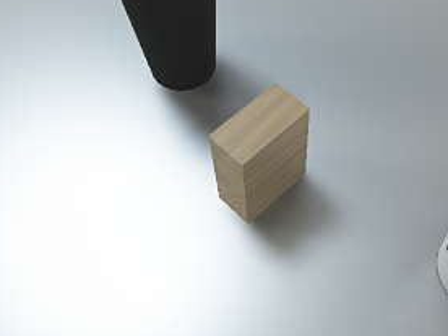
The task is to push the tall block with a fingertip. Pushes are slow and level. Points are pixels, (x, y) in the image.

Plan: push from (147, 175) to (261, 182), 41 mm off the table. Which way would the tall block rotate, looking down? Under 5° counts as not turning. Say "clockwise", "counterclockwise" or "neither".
counterclockwise
